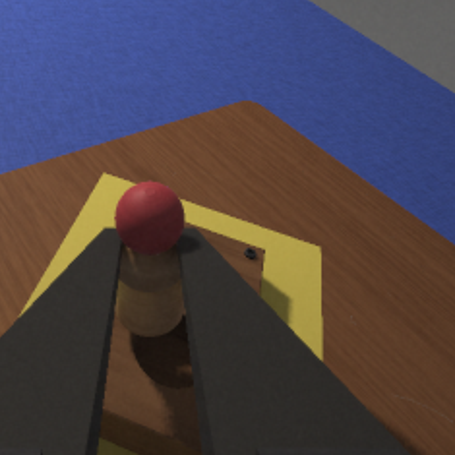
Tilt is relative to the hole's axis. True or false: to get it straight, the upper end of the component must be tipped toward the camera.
False
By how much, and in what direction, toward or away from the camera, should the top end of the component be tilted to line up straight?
4° away from the camera
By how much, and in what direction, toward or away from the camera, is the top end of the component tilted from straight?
4° toward the camera
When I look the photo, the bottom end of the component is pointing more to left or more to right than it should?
right
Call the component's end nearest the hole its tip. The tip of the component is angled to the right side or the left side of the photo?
It is angled to the right side.
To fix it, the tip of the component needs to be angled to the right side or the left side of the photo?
It needs to be angled to the left side.
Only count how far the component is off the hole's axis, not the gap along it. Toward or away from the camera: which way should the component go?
Toward the camera
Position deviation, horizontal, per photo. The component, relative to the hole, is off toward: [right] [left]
Left
